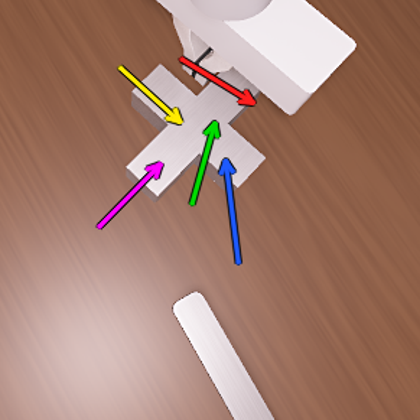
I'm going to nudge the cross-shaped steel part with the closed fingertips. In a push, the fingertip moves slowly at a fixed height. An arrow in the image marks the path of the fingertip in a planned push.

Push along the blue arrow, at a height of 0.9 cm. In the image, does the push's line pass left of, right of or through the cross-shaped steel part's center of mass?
Right of it

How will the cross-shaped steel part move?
It slides, and turns counterclockwise by about 25° (seen from above).
